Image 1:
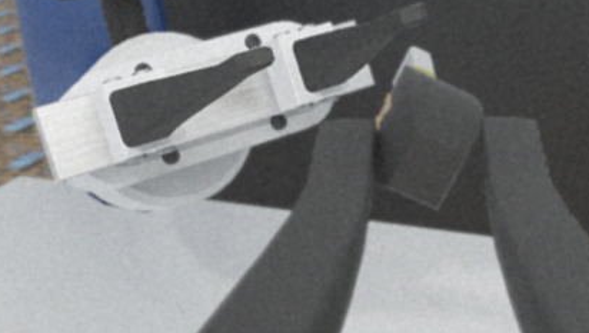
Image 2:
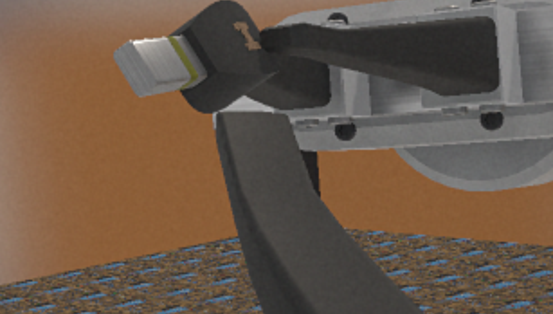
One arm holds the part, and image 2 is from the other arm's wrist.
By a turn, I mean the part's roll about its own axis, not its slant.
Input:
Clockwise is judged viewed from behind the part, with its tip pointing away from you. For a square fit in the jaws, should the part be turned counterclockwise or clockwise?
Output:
counterclockwise
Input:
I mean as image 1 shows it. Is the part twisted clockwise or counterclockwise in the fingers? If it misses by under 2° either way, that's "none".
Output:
clockwise
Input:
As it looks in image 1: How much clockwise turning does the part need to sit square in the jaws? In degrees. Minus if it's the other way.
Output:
-27
